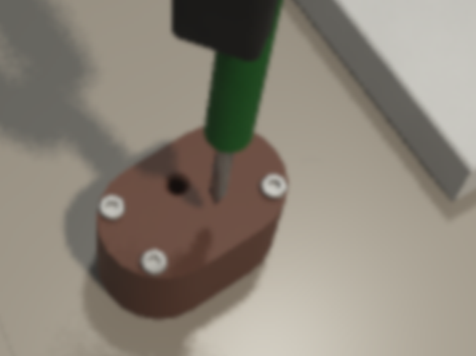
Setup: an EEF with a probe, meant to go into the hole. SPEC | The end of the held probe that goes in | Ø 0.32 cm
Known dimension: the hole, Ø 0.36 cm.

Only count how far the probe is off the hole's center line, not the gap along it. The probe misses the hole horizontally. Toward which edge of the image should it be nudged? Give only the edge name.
left
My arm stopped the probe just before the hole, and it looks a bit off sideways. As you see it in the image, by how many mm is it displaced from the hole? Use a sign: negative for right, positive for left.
-7 mm
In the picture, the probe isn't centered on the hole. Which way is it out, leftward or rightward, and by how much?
Rightward, 7 mm
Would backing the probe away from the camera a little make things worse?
No
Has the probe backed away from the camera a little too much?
No
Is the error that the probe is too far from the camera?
No
